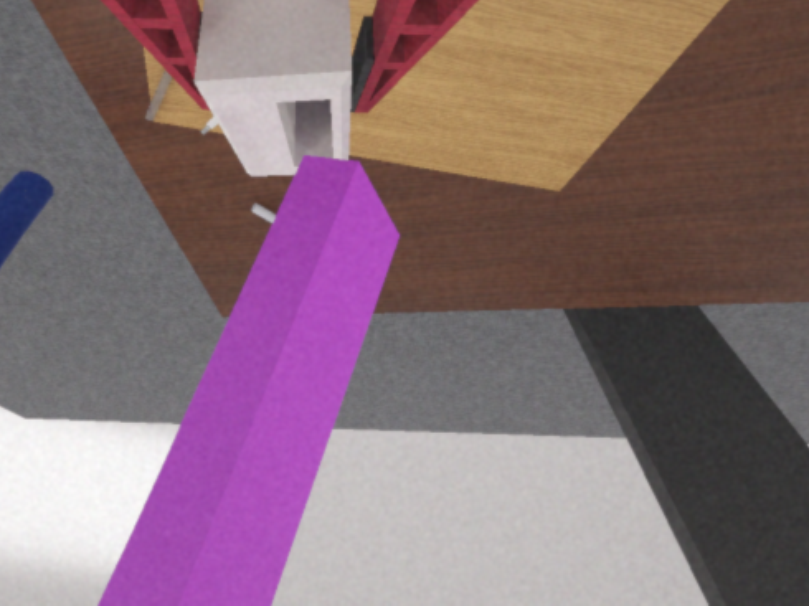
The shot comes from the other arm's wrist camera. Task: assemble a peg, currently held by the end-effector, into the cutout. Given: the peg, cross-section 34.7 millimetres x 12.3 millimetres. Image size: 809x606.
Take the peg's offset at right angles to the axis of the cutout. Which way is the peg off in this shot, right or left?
It's off to the right.
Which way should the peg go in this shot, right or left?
It should go left.
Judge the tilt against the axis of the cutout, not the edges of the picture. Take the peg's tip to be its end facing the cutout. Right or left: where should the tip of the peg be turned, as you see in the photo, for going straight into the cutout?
left
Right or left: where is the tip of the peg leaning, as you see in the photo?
right
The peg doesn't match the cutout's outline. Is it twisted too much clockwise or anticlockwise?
anticlockwise
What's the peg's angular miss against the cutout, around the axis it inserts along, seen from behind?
21 degrees counterclockwise
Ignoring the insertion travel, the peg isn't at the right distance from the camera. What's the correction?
Move it farther from the camera.
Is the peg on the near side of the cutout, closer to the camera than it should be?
Yes
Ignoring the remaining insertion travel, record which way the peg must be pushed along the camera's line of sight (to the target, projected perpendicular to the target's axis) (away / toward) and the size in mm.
Away, 8.6 mm
